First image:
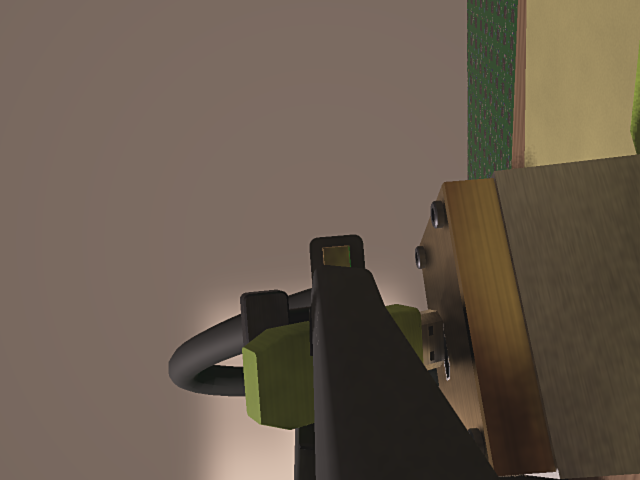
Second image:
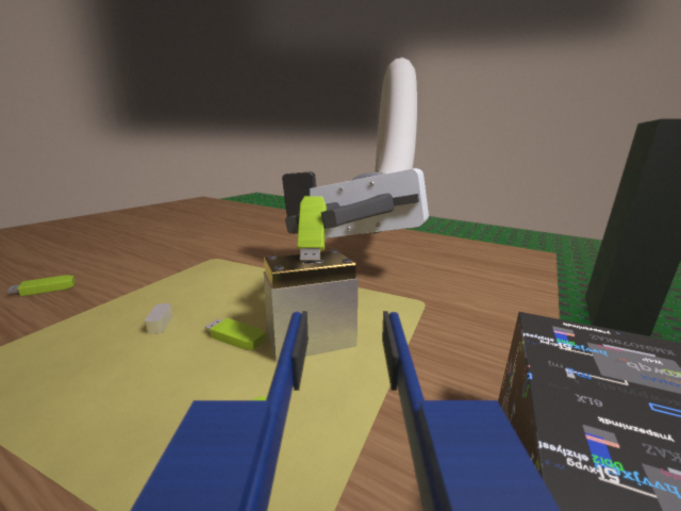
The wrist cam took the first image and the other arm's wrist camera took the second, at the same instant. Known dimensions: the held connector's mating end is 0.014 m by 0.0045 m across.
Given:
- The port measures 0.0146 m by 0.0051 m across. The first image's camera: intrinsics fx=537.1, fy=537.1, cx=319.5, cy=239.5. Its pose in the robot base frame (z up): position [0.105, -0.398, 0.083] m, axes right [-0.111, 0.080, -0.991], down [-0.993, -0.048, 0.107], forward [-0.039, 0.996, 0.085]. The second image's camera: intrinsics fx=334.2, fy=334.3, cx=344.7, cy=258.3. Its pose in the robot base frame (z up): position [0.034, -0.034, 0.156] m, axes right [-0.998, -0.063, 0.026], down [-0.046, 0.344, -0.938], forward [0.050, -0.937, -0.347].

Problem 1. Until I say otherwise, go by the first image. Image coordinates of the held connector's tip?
(438, 338)

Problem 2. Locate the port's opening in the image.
(444, 347)

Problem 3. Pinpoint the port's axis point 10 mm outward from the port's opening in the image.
(403, 350)

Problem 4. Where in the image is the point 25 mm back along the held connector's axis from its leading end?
(355, 359)

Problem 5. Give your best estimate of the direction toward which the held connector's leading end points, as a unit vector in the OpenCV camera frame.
[0.85, -0.09, 0.52]

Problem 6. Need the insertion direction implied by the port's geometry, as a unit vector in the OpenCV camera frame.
[1.00, -0.08, -0.01]

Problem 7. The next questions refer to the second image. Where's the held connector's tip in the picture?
(310, 260)

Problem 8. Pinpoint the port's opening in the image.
(313, 261)

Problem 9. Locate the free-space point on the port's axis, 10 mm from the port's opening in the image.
(312, 248)

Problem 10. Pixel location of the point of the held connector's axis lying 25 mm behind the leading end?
(312, 228)

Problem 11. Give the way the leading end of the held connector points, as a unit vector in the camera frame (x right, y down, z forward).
[-0.03, 0.96, -0.27]

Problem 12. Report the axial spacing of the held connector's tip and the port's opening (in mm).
1.3 mm

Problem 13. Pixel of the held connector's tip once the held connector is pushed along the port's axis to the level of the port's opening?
(310, 262)

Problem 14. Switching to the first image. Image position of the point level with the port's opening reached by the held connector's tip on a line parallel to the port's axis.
(443, 338)

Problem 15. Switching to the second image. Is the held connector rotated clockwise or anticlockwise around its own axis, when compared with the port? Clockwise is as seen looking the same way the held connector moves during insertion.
clockwise

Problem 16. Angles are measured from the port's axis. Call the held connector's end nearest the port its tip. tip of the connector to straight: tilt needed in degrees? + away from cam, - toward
+31°

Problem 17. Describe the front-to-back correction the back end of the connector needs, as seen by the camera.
Leaning toward the camera

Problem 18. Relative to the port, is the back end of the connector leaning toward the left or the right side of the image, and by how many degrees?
Toward the right side, 5 degrees

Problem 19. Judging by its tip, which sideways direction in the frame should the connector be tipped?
Right

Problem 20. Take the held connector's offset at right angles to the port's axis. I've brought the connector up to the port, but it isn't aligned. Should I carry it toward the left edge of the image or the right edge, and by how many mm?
The right edge, 2.2 mm

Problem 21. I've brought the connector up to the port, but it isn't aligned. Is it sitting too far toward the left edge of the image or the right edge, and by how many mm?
The left edge, 2.2 mm
